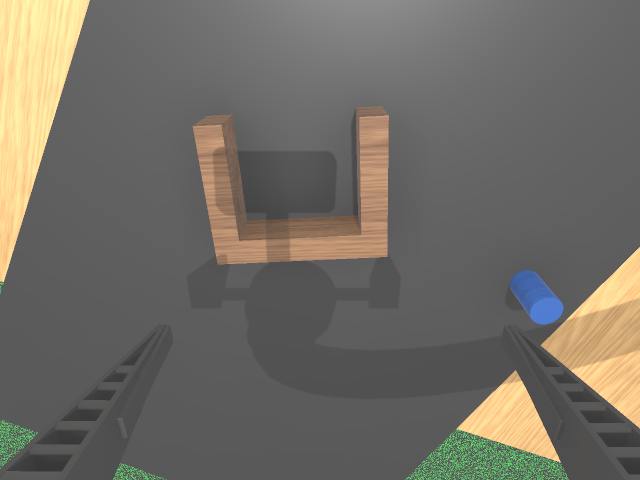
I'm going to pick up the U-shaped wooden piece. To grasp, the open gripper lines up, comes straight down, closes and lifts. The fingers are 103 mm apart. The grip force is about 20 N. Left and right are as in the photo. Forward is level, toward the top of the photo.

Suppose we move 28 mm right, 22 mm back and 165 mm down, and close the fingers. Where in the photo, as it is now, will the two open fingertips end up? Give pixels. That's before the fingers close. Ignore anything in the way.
(295, 205) and (449, 205)

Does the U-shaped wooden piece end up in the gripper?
Yes.
